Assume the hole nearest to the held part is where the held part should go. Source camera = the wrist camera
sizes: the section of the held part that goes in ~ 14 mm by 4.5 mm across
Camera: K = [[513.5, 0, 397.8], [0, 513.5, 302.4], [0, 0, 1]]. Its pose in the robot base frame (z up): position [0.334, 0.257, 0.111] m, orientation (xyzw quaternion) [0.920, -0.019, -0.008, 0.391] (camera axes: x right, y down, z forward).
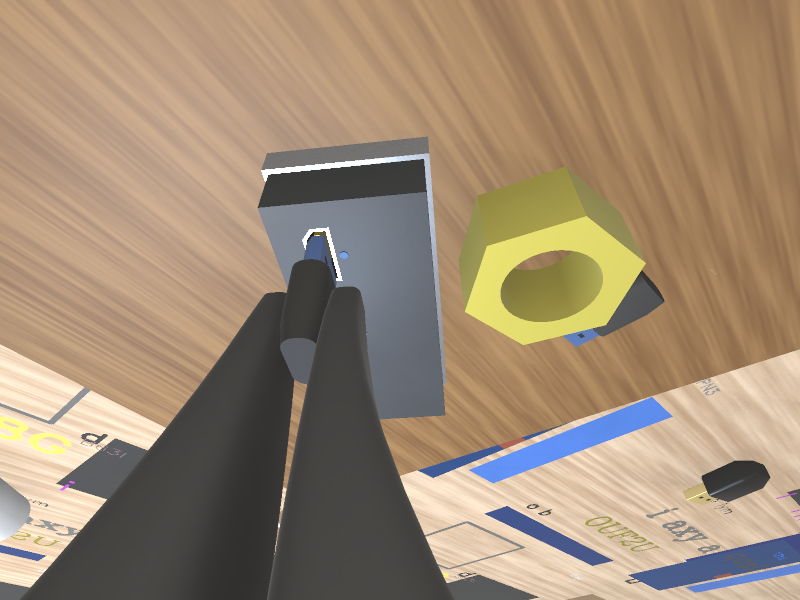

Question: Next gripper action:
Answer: It's lined up and straight, so slide it straight in.

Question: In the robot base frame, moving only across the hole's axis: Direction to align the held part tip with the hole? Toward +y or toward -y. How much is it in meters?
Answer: 0.0001 m -y

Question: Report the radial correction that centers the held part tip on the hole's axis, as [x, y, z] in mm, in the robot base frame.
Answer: [0.0, -0.1, 0.0]

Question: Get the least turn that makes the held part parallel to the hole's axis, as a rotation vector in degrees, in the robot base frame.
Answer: [0, 0, 0]

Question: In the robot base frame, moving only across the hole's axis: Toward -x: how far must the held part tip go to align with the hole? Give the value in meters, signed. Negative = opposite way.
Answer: 0.0000

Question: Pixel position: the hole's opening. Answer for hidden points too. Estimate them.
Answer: (321, 256)

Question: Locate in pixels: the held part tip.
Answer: (321, 259)

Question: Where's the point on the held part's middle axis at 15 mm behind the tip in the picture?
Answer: (313, 306)

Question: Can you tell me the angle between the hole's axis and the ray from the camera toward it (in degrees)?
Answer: 42

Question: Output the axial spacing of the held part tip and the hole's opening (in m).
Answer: 0.0012

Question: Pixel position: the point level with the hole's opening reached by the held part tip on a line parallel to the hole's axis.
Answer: (321, 255)
